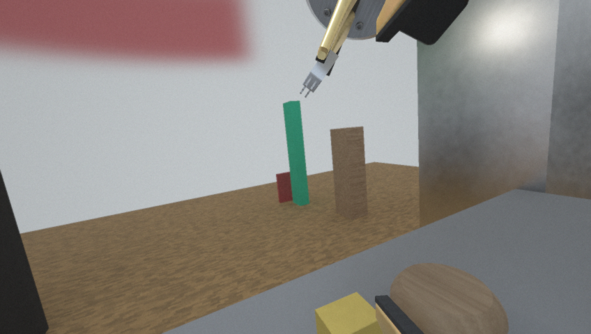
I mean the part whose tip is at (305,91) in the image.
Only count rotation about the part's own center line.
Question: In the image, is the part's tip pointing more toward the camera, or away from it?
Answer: Toward
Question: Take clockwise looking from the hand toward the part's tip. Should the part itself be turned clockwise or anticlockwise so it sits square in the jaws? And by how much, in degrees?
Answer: Clockwise, 11°
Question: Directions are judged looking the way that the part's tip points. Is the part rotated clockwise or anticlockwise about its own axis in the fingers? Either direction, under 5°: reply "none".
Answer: Anticlockwise
